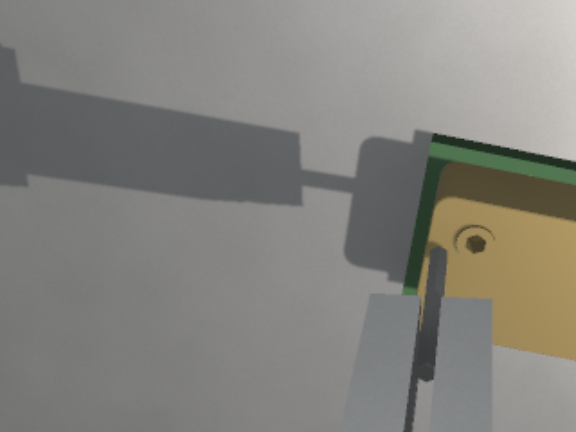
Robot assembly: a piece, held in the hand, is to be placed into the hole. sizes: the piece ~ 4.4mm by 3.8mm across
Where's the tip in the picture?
(439, 253)

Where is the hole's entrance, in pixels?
(475, 244)

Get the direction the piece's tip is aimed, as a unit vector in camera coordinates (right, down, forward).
[0.02, -0.41, 0.91]

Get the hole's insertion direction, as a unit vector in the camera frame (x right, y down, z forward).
[0.05, -0.40, 0.91]

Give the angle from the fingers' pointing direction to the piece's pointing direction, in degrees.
0°

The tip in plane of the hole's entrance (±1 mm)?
Yes

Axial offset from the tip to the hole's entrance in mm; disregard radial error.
0.2 mm

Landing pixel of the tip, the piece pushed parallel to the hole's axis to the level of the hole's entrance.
(439, 253)

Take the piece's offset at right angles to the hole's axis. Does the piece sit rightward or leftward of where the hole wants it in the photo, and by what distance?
Leftward, 7.9 mm

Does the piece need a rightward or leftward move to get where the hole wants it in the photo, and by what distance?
Rightward, 7.9 mm

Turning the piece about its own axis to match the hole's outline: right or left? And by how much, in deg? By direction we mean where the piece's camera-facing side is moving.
Right, 8°

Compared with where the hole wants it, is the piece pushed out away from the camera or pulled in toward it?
Pushed out

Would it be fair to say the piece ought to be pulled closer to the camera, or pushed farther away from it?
pulled

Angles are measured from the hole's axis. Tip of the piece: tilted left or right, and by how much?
Left by 2°

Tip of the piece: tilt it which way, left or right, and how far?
2° to the right
